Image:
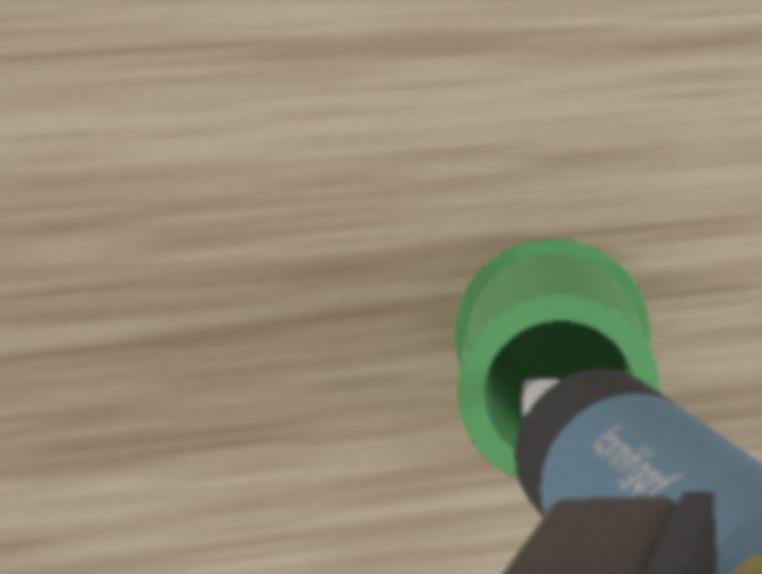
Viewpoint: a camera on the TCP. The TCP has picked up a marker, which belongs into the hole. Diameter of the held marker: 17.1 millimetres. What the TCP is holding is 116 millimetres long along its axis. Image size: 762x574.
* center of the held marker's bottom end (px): (530, 386)
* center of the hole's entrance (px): (560, 392)
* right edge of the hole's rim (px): (634, 388)
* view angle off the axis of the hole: 12.4 degrees
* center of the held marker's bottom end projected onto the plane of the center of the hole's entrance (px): (530, 386)
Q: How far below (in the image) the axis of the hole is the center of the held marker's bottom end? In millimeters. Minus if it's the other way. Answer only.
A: -1.0
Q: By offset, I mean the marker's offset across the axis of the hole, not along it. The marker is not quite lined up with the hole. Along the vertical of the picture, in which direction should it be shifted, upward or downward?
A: Downward
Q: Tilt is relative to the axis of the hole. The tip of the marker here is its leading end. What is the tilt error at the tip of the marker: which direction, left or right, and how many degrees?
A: Left, 10.8°
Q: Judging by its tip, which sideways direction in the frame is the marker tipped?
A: Left
